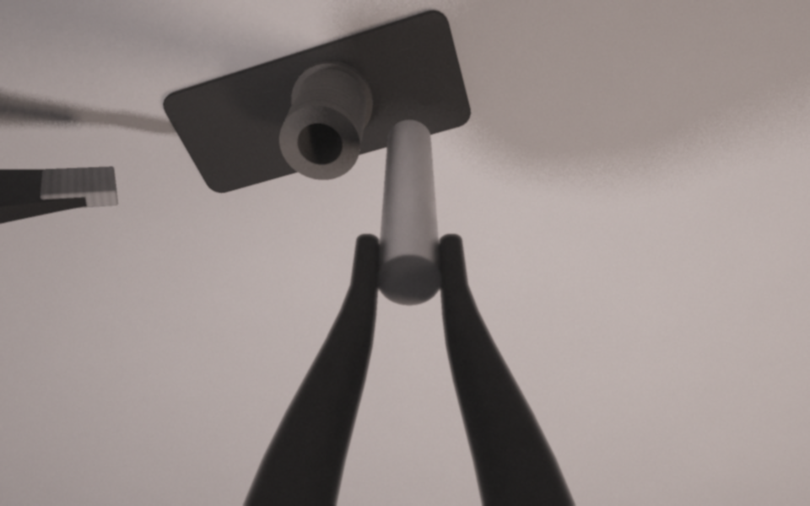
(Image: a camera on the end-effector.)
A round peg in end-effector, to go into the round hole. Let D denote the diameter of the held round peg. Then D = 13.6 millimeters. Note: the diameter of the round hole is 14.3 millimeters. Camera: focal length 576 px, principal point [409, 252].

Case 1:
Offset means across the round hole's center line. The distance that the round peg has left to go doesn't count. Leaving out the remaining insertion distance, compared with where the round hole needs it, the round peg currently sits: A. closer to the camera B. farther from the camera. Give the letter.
A

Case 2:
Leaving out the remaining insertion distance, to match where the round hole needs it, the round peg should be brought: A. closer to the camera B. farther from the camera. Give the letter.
B

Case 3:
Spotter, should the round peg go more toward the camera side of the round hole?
No

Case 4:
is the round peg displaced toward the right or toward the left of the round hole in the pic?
toward the right

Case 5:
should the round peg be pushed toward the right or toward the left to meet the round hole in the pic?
toward the left

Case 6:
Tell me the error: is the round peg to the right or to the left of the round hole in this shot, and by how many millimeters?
To the right, 27.1 millimeters
